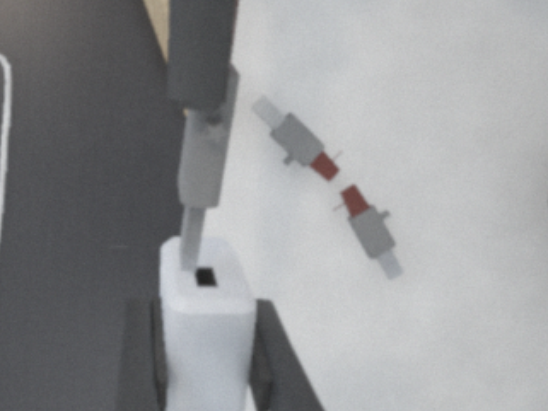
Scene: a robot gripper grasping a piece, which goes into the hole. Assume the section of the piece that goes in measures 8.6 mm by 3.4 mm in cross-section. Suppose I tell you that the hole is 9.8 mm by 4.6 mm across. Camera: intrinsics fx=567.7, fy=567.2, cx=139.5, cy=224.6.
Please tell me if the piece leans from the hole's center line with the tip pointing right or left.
left

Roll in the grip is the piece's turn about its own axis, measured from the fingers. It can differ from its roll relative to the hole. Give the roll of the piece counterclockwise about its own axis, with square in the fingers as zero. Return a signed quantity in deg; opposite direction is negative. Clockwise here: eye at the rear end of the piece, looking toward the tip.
9

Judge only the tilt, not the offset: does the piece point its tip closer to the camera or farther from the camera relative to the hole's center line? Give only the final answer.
farther

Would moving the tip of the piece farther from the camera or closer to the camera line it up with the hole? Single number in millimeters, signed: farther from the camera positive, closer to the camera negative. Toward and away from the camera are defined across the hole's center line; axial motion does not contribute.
1

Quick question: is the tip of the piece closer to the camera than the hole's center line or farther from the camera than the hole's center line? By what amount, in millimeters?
closer, 1 mm
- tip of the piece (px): (187, 261)
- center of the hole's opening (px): (205, 277)
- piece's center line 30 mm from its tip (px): (207, 130)
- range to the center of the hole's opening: 12.8 cm
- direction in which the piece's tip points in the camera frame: [-0.09, 0.89, 0.45]
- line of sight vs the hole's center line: 63°
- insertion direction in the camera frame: [-0.01, 0.92, 0.38]
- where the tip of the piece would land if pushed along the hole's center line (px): (186, 277)
